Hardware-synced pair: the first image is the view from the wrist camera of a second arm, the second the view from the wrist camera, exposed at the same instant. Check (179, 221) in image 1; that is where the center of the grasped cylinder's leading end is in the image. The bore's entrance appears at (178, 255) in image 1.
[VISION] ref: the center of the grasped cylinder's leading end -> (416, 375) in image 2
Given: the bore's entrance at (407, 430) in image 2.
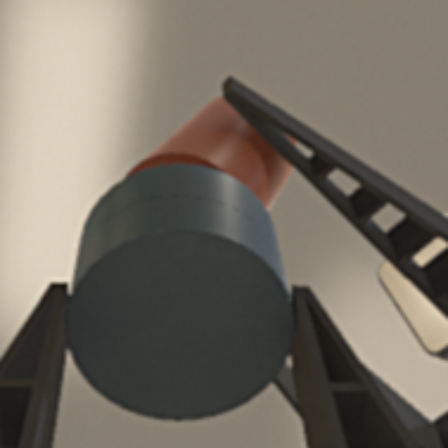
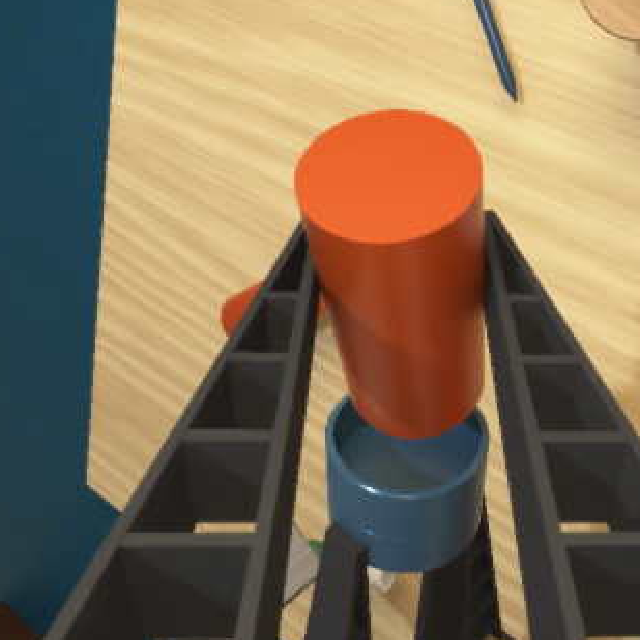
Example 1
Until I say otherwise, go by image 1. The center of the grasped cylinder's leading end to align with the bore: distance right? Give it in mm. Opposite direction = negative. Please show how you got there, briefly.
Leading end at (179, 221), bore at (178, 255)
Gap along the axis ≈ 17.0 mm
Pushed straight in, it lands at (180, 265)
Its miss has a component of 1.8 px right
Scale that way ≈ 5.74 px/mm
Offset = 1.8 / 5.74 = 0.3 mm
=> -0.3
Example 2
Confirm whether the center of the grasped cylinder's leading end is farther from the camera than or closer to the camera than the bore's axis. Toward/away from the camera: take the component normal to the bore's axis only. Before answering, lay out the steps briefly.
Image 1: leading end at (179, 221), bore at (178, 255)
Image 2: leading end at (416, 375), bore at (407, 430)
Let g be the gap along the axis, d the offset away from image 1's camera, and s the offset to the right in image 1
s ≈ 0.3 mm
In image 1 it looks 6.4 mm out along the axis: 0.48 g - 0.88 d = 6.4
In image 2 it looks 10.6 mm out along the axis: 0.69 g - 0.49 d - 0.53 s = 10.6
Solving: g = 17.0 mm, d = 2.0 mm
=> farther
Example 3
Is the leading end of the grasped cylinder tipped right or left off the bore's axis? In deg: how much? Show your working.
Leading end at (179, 221)
50 mm back along its center line: (236, 154)
If it were straight, that would be at (177, 127)
The difference has a component of 57.8 px right
At about 4.18 px/mm, that's 57.8 / 4.18 = 13.8 mm
Its tail end leans asin(13.8 / 50) = 16° that way, so its leading end points left
=> left, 16°
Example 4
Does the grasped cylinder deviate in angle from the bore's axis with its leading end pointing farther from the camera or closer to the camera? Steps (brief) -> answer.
Leading end at (179, 221)
50 mm back along its center line: (236, 154)
If it were straight, that would be at (177, 127)
The difference has a component of 24.5 px farther from the camera
At about 3.94 px/mm, that's 24.5 / 3.94 = 6.2 mm
Its tail end leans asin(6.2 / 50) = 7° that way, so its leading end points closer to the camera
=> closer
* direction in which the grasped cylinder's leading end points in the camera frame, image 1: [-0.27, 0.40, -0.88]
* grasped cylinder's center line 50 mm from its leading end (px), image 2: (392, 202)
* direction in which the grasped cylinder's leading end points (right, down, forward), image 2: [0.07, 0.66, 0.75]
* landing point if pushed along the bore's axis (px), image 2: (413, 436)
